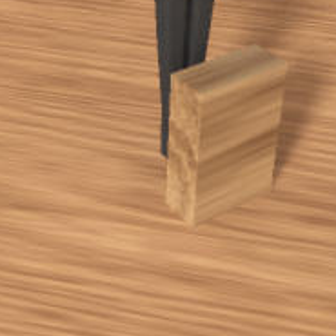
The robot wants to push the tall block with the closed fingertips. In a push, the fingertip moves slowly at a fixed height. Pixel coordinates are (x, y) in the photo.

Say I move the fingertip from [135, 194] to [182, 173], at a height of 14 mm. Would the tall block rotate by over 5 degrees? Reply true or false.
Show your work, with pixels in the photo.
In the photo, it goes mostly right.
The center of mass is at [224, 136]. Projected to the push's height, it's at [221, 173].
The push's line passes above the center of mass.
Pushing right, above the center of mass, turns it clockwise.
Answer: true
